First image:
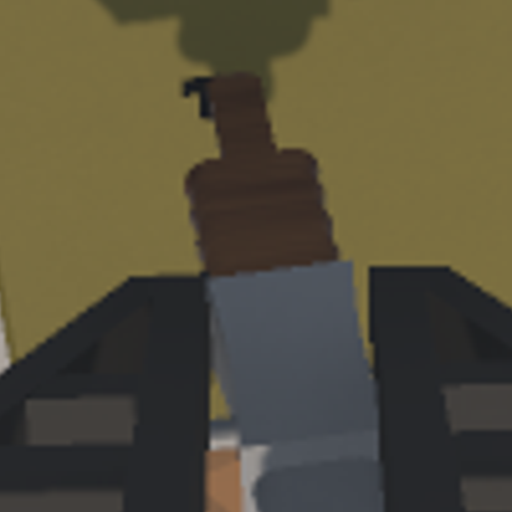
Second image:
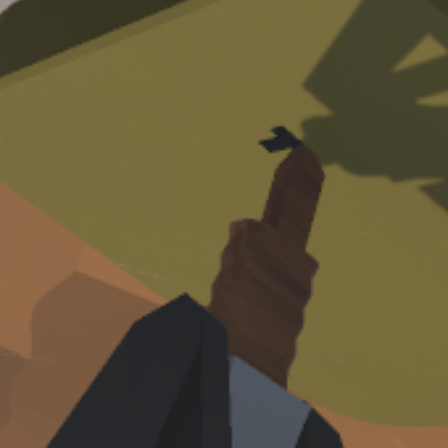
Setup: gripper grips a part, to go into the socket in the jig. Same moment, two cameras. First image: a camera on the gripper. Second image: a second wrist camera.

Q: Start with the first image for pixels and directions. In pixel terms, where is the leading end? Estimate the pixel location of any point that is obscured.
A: (230, 82)
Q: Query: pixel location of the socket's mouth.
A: (212, 97)
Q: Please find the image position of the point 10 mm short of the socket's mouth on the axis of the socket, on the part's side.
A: (227, 199)
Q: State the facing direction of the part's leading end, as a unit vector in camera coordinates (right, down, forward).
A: [-0.15, -0.73, 0.67]
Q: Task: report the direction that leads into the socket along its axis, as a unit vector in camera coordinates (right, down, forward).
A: [-0.11, -0.74, 0.66]
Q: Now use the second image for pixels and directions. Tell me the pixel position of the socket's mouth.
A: (280, 143)
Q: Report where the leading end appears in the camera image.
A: (301, 150)
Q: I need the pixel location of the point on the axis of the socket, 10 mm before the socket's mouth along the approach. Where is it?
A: (247, 240)
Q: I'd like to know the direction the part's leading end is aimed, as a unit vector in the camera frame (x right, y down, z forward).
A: [0.28, -0.84, 0.46]
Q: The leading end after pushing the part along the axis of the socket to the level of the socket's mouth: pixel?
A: (301, 148)
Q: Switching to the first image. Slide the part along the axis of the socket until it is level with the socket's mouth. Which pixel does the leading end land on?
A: (230, 80)
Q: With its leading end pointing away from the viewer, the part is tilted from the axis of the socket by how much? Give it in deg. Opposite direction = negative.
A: +1
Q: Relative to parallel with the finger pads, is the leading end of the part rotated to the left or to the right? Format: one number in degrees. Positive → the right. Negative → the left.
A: -8
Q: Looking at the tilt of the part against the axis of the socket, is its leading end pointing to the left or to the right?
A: left
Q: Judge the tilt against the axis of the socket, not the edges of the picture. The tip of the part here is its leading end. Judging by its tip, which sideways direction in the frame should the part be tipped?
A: Right
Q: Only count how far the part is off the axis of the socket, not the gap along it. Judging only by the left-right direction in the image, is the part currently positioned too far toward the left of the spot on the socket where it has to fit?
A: No
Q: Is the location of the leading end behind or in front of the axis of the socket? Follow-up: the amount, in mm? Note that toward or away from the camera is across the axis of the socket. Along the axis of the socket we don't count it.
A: in front, 1.3 mm
